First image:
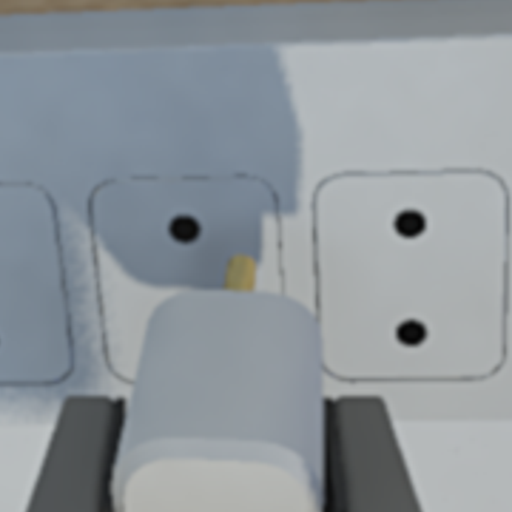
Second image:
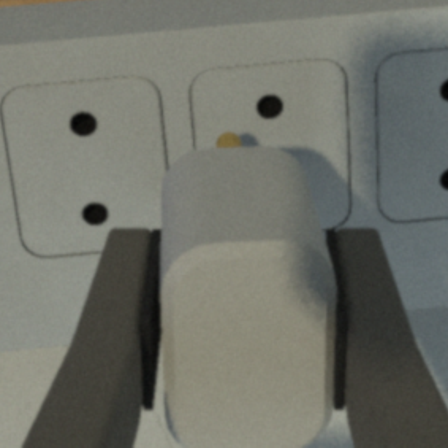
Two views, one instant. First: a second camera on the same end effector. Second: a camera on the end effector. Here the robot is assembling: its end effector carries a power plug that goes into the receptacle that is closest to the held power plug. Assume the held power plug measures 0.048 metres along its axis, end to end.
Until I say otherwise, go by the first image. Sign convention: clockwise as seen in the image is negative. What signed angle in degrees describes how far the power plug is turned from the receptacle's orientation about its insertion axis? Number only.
-4

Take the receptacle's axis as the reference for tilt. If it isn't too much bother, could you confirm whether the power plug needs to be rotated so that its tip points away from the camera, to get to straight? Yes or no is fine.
Yes

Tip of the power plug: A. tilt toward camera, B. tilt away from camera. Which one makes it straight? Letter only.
B

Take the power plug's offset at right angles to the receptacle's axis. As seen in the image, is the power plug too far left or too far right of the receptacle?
Too far right

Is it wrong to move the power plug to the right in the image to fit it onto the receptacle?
Yes

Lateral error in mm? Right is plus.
8.8 mm

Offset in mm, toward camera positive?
2.2 mm

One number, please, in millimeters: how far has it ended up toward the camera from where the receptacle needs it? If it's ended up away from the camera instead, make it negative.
+2.2 mm

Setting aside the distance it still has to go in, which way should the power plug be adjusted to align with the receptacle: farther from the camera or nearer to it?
Farther
